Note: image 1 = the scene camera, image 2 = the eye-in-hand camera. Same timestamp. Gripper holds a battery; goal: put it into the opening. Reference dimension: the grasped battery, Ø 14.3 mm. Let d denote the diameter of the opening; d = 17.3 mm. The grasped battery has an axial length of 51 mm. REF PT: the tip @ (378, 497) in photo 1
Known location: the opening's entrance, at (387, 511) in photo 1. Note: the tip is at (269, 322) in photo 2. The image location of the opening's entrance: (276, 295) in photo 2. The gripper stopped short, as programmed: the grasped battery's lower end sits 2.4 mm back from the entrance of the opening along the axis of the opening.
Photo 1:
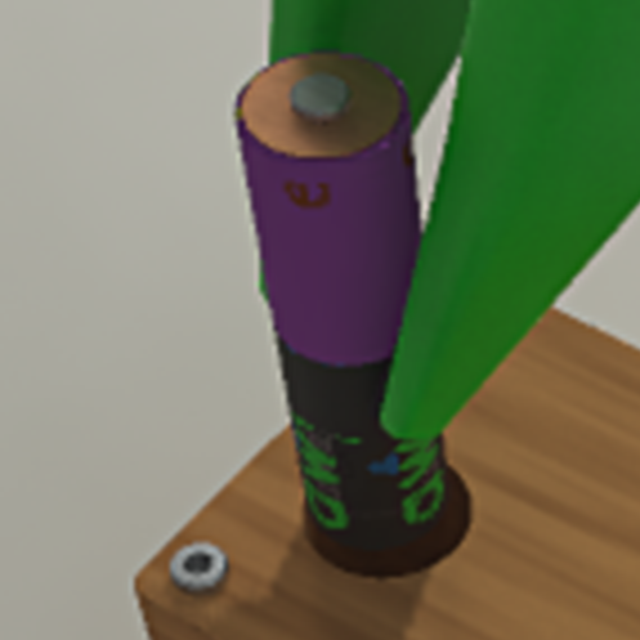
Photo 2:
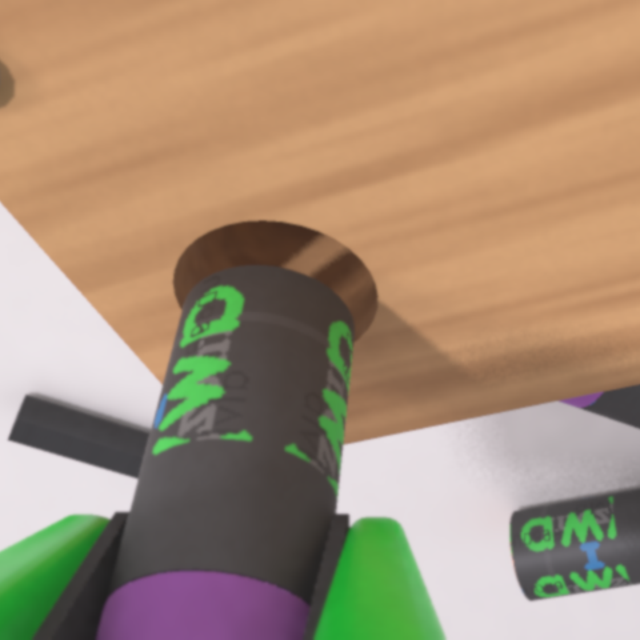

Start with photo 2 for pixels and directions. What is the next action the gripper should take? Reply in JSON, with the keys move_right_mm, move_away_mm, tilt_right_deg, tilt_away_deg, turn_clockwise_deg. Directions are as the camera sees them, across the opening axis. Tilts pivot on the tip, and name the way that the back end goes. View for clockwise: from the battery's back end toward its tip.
{"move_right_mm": 0.1, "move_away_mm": -0.7, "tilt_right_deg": 0, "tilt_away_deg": 0, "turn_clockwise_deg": 0}
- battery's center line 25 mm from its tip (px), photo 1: (352, 320)
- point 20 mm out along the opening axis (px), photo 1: (368, 376)
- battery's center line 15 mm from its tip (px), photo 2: (242, 474)
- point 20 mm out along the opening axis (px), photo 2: (240, 500)
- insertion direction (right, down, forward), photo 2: [0.02, -0.71, 0.70]
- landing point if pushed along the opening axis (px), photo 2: (273, 300)
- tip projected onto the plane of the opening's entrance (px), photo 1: (380, 512)
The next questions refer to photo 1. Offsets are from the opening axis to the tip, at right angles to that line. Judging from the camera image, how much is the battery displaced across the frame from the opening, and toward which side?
0.7 mm toward the left
